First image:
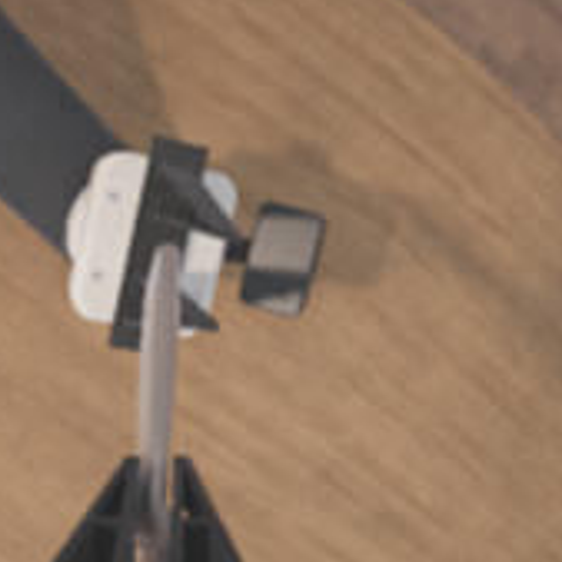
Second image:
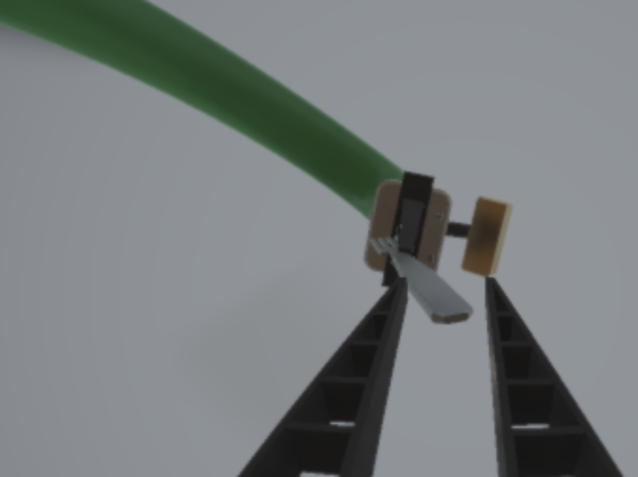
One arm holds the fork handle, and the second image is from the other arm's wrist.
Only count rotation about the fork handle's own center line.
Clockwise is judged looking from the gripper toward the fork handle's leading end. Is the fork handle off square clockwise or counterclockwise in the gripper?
Clockwise
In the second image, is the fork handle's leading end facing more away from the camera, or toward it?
Toward
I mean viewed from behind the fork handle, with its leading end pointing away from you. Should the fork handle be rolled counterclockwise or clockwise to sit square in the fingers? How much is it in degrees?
Counterclockwise, 15.7 deg
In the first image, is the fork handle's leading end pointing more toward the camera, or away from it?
Away
